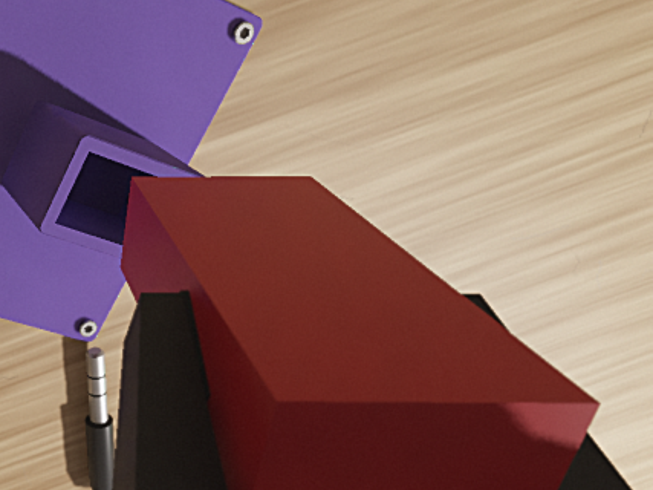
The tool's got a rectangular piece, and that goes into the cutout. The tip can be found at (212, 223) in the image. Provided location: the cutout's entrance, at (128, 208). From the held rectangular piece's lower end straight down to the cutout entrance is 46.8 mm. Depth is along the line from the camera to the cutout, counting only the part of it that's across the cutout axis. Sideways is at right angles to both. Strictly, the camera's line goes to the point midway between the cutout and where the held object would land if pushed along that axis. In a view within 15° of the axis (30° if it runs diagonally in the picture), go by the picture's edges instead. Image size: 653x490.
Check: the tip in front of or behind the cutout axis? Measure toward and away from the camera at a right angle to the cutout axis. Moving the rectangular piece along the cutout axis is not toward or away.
in front

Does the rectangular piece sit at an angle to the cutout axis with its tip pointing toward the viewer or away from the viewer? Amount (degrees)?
9 degrees away

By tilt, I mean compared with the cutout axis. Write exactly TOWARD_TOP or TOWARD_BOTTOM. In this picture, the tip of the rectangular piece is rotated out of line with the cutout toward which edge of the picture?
TOWARD_TOP

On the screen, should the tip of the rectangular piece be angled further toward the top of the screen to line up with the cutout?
No

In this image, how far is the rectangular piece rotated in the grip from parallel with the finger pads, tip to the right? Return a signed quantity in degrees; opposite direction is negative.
0

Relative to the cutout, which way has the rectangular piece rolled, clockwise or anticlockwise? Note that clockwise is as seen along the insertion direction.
anticlockwise

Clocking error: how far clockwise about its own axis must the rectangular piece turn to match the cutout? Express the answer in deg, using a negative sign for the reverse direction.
22

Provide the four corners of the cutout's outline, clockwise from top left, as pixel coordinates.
(89, 151), (201, 192), (165, 259), (54, 223)

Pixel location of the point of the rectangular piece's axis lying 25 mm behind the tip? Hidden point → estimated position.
(254, 276)

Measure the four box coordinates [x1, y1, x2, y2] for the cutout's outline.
[54, 151, 201, 259]

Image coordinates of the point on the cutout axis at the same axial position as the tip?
(217, 284)

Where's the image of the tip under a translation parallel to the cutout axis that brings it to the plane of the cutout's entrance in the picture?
(121, 156)

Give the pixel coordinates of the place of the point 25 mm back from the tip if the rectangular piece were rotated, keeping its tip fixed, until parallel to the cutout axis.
(282, 275)
